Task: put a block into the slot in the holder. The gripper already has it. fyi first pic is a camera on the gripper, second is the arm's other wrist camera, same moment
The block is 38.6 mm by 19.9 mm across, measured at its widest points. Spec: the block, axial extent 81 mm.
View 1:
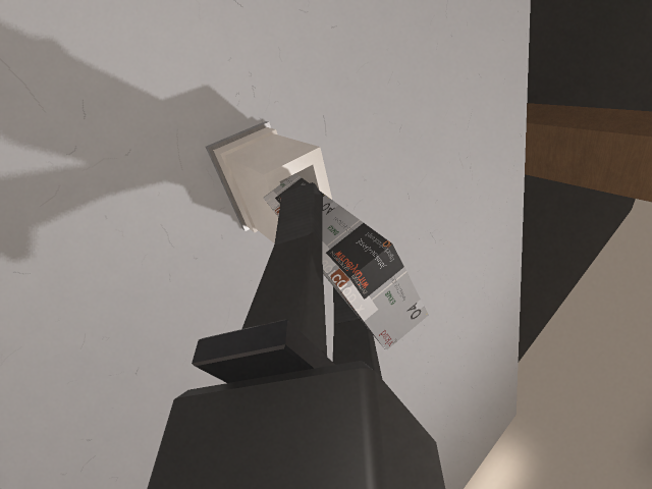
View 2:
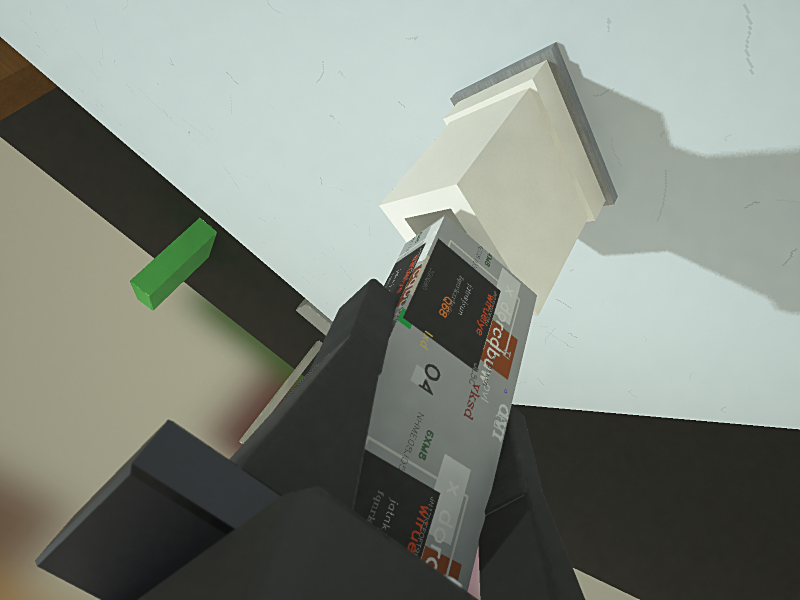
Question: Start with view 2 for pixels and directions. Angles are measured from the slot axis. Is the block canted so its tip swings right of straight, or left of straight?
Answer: Left
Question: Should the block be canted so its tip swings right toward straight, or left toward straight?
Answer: Right
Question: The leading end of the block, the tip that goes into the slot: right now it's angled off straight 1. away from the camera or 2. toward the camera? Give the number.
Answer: 1
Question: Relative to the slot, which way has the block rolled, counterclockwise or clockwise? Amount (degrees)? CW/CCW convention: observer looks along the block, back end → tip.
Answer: 15.1° counterclockwise
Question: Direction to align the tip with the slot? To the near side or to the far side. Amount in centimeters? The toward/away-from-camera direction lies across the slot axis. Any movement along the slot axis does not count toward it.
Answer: 0.5 cm to the far side
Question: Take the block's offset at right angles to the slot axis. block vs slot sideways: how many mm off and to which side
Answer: 5 mm, right
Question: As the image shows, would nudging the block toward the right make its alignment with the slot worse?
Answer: Yes
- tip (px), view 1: [299, 213]
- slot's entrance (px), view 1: [306, 205]
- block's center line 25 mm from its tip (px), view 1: [318, 232]
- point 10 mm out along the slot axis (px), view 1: [316, 211]
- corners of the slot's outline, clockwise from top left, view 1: [279, 181], [312, 164], [328, 226], [300, 243]
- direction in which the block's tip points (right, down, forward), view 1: [-0.42, -0.43, 0.80]
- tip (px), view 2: [470, 268]
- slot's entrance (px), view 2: [458, 260]
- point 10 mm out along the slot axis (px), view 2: [443, 282]
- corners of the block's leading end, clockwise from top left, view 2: [405, 243], [445, 214], [537, 295], [490, 312]
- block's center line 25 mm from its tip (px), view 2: [446, 334]
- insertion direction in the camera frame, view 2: [0.52, -0.74, 0.42]
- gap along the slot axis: 0.4 cm
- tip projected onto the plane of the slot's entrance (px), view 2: [476, 260]
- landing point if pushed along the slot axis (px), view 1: [295, 211]
